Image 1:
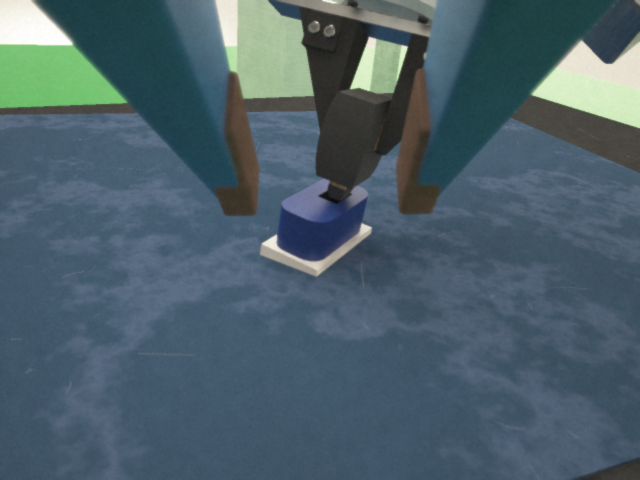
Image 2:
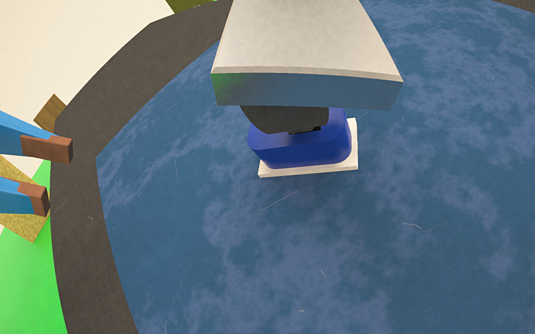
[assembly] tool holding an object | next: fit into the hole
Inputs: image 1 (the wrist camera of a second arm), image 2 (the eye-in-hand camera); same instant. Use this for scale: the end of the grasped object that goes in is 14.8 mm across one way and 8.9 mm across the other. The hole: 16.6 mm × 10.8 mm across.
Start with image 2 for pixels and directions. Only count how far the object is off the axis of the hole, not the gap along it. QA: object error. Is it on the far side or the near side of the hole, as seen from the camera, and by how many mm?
Near side, 2 mm

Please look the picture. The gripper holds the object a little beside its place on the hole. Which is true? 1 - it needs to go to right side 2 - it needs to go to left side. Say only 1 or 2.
1

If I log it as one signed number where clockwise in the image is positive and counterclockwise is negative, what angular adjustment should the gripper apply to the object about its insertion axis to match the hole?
5.7°

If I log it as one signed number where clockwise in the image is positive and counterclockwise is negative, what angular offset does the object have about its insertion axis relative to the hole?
-5.7°

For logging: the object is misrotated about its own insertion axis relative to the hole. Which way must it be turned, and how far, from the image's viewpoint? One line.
clockwise 5.7 degrees

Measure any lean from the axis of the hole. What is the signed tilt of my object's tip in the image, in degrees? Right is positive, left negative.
-4.6°

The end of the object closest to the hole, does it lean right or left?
It leans left.

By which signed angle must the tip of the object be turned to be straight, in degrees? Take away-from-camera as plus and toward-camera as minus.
-4.3°

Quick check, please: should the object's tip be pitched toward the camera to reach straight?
Yes

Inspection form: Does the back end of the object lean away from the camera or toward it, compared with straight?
The back end leans 4.3° toward the camera.
